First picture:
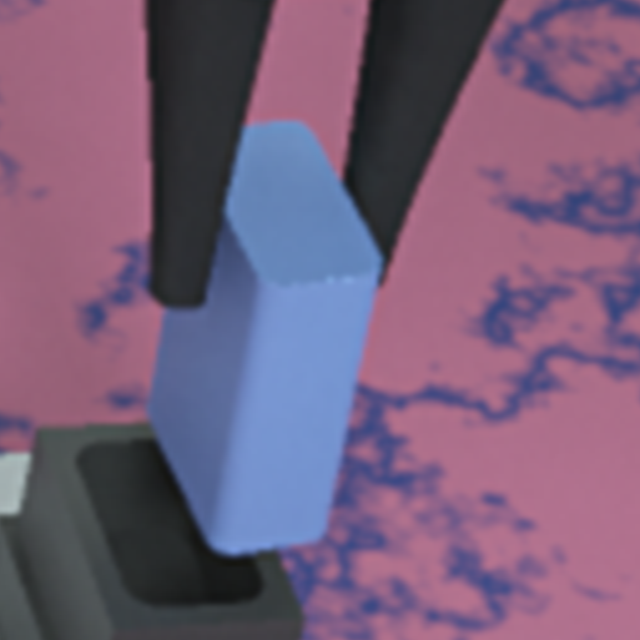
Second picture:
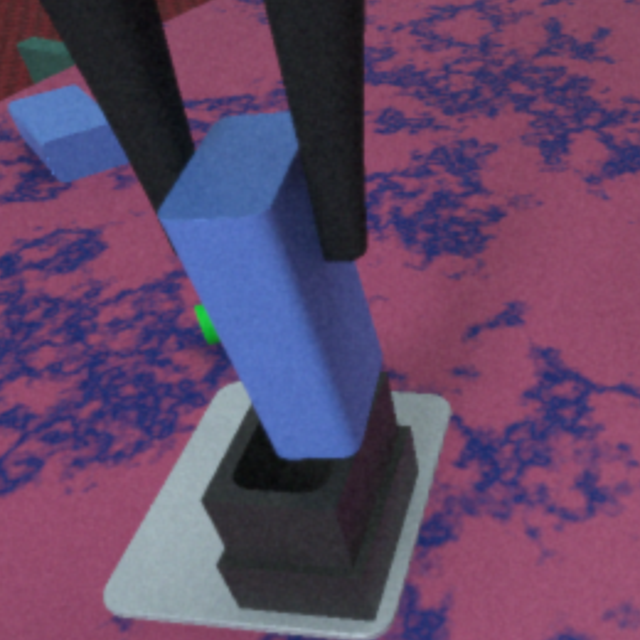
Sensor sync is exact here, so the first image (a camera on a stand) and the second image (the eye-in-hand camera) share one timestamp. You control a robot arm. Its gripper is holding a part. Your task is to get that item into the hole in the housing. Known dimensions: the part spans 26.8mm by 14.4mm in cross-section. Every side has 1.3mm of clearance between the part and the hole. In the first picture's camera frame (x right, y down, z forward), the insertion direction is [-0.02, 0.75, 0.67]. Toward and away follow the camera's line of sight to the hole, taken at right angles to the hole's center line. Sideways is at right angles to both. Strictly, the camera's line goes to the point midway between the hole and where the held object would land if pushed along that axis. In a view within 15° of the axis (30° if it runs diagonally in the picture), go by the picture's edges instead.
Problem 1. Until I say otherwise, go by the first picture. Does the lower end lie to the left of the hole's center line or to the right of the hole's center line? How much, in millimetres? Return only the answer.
6.1 mm right

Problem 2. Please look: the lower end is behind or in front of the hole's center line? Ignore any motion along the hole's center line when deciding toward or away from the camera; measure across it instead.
Behind

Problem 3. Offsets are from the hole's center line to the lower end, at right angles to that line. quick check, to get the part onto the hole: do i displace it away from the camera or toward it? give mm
toward the camera, 3.9 mm

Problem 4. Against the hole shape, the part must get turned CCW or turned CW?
CW

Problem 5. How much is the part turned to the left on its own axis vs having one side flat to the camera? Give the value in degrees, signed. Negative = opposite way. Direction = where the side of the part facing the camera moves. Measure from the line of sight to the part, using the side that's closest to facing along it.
-26.9

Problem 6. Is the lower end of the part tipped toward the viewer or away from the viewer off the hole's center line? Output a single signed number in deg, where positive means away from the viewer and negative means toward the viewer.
3.7

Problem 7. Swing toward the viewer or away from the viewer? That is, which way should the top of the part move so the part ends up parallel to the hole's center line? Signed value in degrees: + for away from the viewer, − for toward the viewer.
3.7

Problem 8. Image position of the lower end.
[235, 468]

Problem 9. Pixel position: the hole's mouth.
[168, 521]

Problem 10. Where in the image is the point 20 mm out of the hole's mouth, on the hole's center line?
[198, 395]

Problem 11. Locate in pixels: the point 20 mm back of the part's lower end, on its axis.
[258, 347]

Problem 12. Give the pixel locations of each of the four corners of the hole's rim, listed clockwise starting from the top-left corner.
[68, 443], [203, 435], [272, 601], [132, 609]

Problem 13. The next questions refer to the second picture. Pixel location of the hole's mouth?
[300, 431]

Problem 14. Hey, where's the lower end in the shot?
[332, 400]

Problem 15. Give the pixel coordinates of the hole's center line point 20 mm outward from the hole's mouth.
[270, 340]

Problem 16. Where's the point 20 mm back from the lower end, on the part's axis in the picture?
[295, 305]

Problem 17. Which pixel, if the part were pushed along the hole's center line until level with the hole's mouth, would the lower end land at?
[340, 430]

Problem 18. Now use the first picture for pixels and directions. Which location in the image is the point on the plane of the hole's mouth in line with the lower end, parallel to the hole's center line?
[224, 512]

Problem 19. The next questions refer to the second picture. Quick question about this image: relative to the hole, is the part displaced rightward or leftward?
It's displaced rightward.

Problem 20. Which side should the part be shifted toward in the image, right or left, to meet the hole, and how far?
Left, 6.8 mm
